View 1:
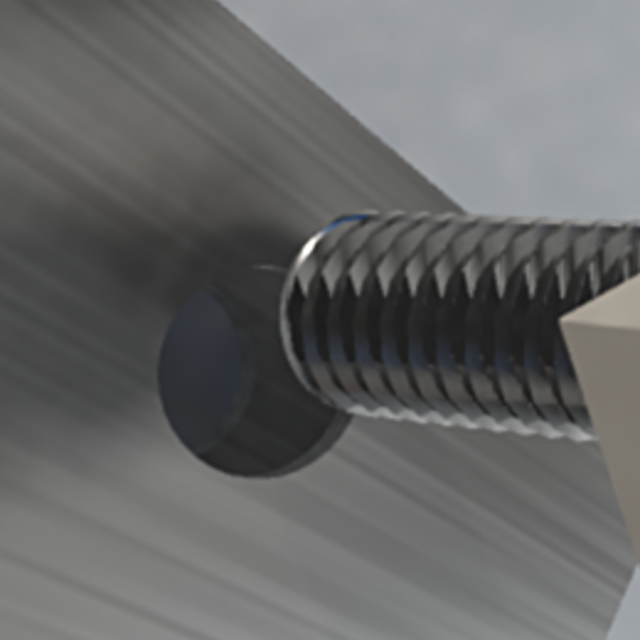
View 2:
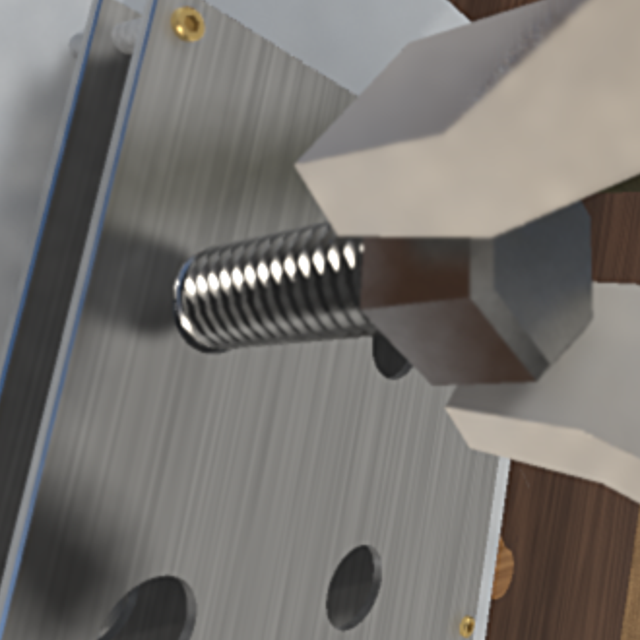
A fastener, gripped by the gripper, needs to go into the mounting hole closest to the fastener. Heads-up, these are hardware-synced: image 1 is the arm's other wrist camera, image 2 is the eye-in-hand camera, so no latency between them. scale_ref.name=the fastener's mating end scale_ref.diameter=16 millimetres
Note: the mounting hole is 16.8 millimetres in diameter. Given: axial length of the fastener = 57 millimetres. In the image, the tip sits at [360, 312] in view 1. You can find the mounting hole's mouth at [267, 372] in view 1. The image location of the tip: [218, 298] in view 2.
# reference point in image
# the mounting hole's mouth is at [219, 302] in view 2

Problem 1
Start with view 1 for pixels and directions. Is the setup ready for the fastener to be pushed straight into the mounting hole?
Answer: Not yet. Tilt the fastener's rear end 2.3° toward the top of the picture and 8.8° nearer to the camera, pivoting on its tip. Shift the fastener 5 mm toward the bottom of the picture and 3 mm nearer to the camera. Then push it straight in.

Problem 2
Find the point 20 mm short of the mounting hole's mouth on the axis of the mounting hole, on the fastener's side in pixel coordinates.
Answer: [429, 381]

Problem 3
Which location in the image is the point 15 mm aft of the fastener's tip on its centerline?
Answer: [512, 323]

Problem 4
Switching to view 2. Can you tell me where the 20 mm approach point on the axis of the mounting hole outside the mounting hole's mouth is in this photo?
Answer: [305, 311]

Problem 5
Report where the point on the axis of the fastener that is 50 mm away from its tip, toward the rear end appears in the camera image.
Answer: [495, 255]

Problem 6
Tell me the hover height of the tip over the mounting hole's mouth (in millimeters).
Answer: 7 mm

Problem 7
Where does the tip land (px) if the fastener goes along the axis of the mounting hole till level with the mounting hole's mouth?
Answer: [188, 295]

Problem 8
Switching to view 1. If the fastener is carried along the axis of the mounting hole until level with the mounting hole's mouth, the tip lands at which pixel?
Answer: [306, 311]

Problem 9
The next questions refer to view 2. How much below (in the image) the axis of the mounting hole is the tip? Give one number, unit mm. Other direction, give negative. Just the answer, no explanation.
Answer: -1

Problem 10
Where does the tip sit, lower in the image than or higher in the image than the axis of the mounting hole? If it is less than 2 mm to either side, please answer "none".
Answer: none
